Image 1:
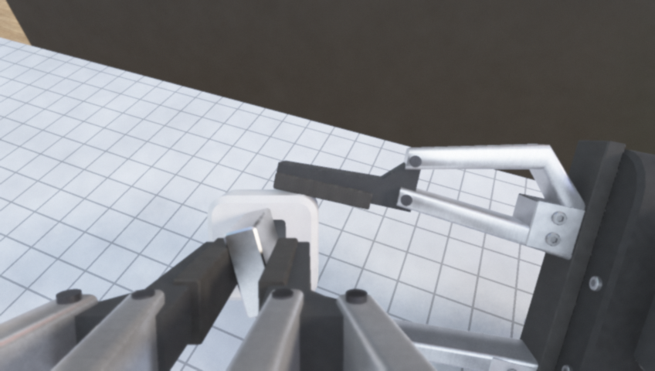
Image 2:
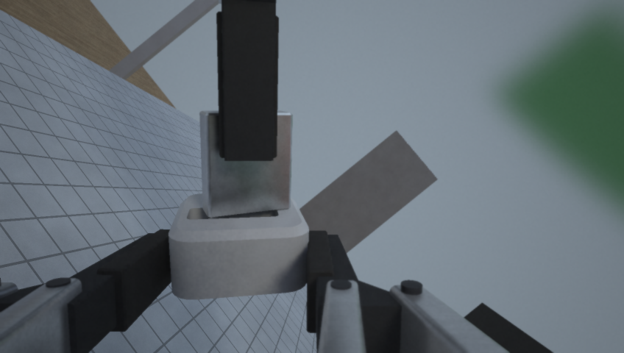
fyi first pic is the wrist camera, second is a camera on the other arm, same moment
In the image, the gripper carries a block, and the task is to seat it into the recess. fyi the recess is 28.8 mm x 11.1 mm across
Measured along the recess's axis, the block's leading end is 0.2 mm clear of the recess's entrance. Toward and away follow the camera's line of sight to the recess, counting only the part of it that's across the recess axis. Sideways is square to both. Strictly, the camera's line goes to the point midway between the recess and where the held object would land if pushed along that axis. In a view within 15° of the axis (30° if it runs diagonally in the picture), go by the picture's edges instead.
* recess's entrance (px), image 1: (272, 256)
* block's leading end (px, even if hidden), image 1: (266, 244)
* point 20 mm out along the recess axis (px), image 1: (264, 273)
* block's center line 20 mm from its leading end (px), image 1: (257, 260)
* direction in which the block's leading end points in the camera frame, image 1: [0.00, -0.13, 0.99]
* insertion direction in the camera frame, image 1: [0.00, -0.13, 0.99]
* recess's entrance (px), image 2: (233, 212)
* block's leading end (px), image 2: (247, 209)
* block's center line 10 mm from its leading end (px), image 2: (247, 180)
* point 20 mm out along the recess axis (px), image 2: (232, 152)
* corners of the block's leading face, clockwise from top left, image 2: (204, 209), (279, 201), (289, 209), (209, 218)
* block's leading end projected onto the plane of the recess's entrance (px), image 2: (247, 209)
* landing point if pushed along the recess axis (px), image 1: (266, 244)
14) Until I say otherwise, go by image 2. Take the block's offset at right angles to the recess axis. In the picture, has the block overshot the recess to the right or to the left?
It has overshot to the right.
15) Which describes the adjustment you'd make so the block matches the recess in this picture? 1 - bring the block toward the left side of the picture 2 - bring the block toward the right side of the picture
1
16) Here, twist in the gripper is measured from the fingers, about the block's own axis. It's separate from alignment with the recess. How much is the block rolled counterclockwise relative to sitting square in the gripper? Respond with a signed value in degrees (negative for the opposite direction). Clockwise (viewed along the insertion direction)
14
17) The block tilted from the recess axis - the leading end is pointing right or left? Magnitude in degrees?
0 degrees
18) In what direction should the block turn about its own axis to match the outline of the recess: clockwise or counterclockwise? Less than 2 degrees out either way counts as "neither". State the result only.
clockwise
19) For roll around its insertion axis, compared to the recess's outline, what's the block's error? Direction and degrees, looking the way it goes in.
Counterclockwise 14°
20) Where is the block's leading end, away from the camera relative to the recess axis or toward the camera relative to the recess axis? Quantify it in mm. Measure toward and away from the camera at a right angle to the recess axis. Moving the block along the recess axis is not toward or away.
2.1 mm away
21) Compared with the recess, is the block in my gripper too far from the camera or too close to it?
It's too far from the camera.
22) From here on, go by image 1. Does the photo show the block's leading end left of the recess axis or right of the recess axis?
left
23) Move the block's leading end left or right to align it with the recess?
right
